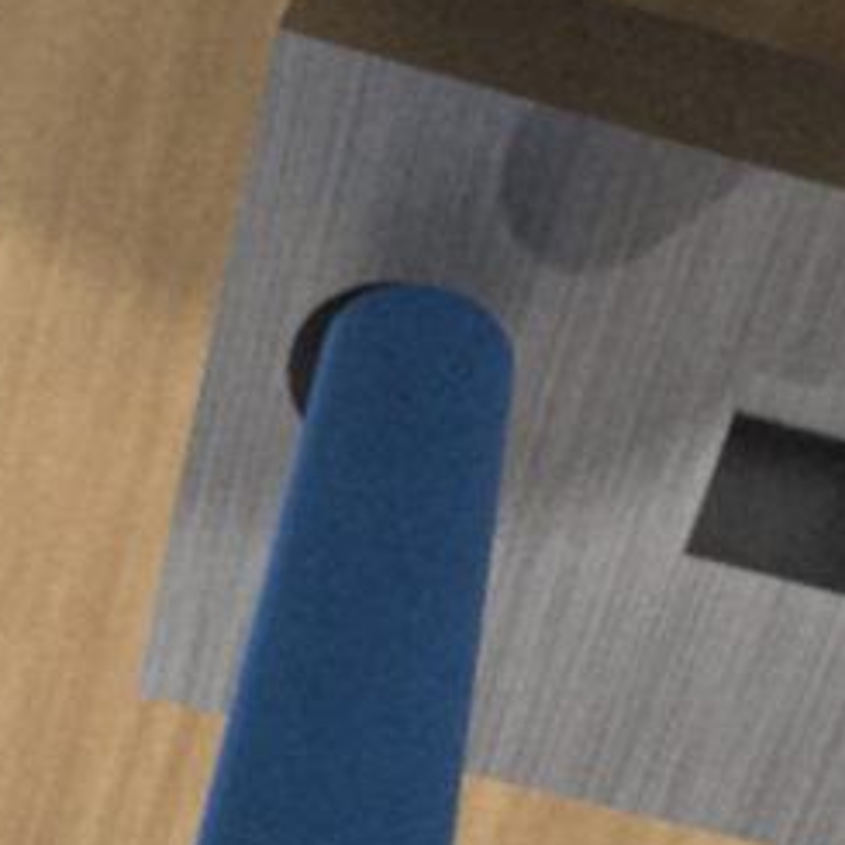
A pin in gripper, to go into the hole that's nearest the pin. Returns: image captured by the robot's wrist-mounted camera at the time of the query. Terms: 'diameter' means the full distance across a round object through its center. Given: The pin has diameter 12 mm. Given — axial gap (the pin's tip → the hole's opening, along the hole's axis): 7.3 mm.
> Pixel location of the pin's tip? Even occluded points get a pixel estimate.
(419, 364)
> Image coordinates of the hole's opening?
(397, 380)
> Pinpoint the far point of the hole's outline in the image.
(375, 471)
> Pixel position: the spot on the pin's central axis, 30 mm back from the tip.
(354, 701)
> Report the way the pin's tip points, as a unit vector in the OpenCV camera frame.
[0.02, -0.61, 0.79]
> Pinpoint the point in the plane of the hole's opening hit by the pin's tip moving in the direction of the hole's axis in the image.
(432, 311)
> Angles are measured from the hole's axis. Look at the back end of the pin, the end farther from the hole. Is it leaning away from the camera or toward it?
Away
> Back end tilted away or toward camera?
away
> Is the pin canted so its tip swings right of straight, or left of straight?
Left
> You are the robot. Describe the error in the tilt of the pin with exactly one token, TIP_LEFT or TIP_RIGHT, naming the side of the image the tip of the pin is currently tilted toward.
TIP_LEFT
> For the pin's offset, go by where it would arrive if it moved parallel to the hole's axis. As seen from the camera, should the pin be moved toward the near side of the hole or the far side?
far
